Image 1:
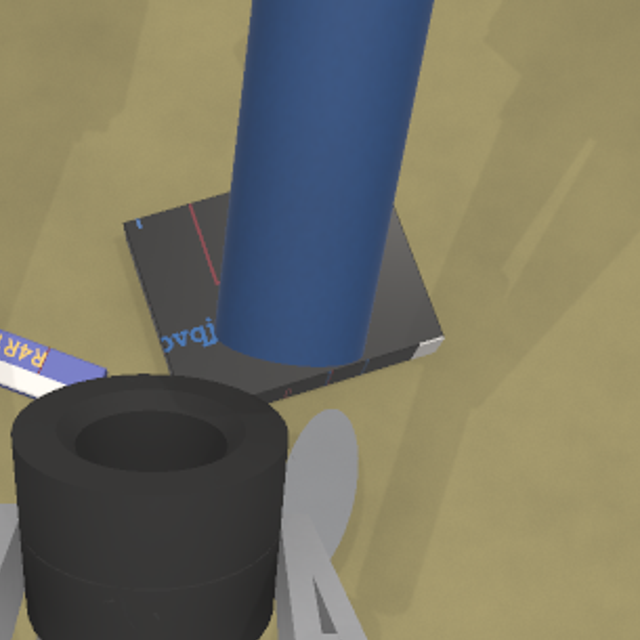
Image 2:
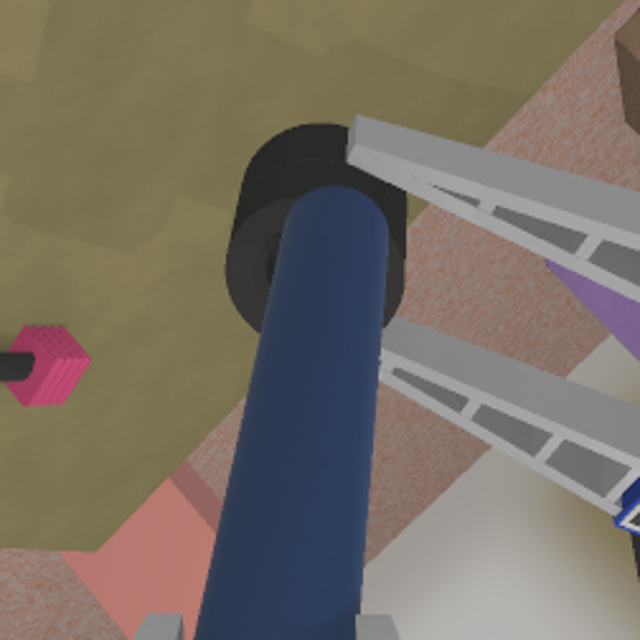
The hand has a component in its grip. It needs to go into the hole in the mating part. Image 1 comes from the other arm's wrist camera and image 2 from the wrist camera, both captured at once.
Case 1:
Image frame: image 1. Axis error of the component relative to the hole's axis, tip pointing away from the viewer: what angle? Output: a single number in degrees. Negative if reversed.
-3
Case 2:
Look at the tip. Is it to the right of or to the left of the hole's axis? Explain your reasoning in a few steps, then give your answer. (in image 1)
Tip at (288, 340), hole at (151, 426)
Gap along the axis ≈ 10.1 mm
Pushed straight in, it lands at (281, 423)
Its miss has a component of 129.9 px to the right
Scale that way ≈ 8.74 px/mm
Offset = 129.9 / 8.74 = 14.9 mm
Answer: Right
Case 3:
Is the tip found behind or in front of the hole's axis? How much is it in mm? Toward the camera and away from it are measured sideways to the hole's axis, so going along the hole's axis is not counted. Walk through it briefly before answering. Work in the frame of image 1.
Image 1: tip at (288, 340), hole at (151, 426)
Image 2: tip at (336, 237), hole at (314, 279)
Let g be the gap along the axis, d the offset away from image 1's camera, and s the offset to the right in image 1
s ≈ 14.9 mm
In image 1 it looks 9.6 mm out along the axis: 0.9 g + 0.43 d - 0.04 s = 9.6
In image 2 it looks 2.5 mm across the axis (right is positive): -0.95 d + 0.32 s = 2.5
Solving: g = 10.2 mm, d = 2.4 mm
Answer: Behind, 2.4 mm
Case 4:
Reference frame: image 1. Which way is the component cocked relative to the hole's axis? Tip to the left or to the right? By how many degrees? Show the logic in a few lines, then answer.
Tip at (288, 340)
30 mm back along its center line: (337, 30)
If it were straight, that would be at (315, 28)
The difference has a component of 23.6 px to the right
At about 10.77 px/mm, that's 23.6 / 10.77 = 2.2 mm
Its tail end leans asin(2.2 / 30) = 4° that way, so its tip points to the left
Answer: Left, 4°
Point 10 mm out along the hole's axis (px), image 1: (151, 342)
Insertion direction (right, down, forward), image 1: [-0.04, 0.85, 0.52]
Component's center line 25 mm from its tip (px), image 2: (323, 323)
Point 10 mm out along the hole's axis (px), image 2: (310, 314)
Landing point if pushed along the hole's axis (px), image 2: (339, 202)
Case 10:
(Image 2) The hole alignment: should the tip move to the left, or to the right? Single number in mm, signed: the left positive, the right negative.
2.7
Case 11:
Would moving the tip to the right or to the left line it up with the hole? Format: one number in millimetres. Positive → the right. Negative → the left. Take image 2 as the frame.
-2.7
